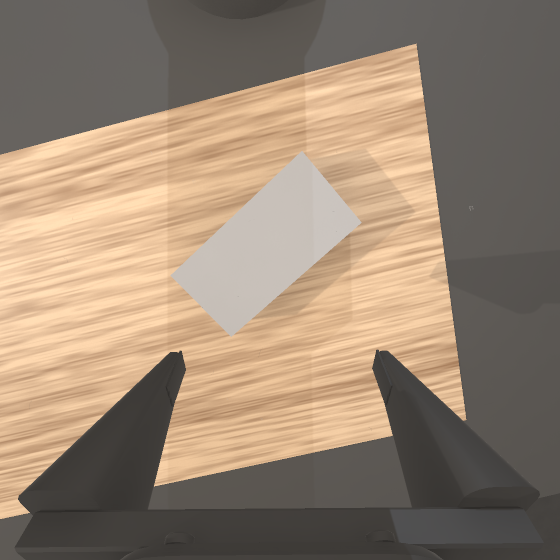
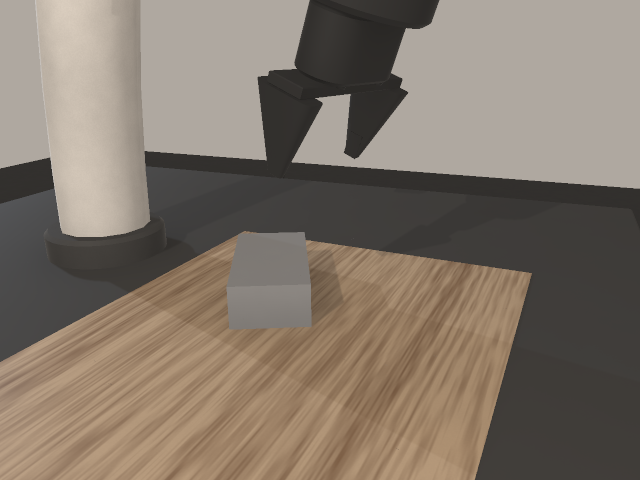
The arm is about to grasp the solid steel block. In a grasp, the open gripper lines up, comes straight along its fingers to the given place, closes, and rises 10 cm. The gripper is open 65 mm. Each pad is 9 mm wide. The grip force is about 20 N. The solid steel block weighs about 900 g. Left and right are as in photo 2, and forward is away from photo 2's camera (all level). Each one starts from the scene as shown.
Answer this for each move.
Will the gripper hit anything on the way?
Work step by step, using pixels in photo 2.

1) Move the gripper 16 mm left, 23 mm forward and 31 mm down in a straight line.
Path of the gripper's tip: (316, 164) to (292, 205)
Height above the table: 88 mm to 57 mm
Nothing is in the way.
Answer: No

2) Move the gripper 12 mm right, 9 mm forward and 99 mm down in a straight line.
Path of the gripper's tip: (316, 164) to (335, 312)
Height above the table: 88 mm to -11 mm
After 61 mm, a finger hits the solid steel block at (299, 279).
Answer: Yes

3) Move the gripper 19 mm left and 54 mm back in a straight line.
Path of the gripper's tip: (316, 164) to (276, 187)
Height above the table: 88 mm to 88 mm
Nothing is in the way.
Answer: No

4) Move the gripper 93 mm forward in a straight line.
Path of the gripper's tip: (316, 164) to (316, 138)
Height above the table: 88 mm to 88 mm
Nothing is in the way.
Answer: No
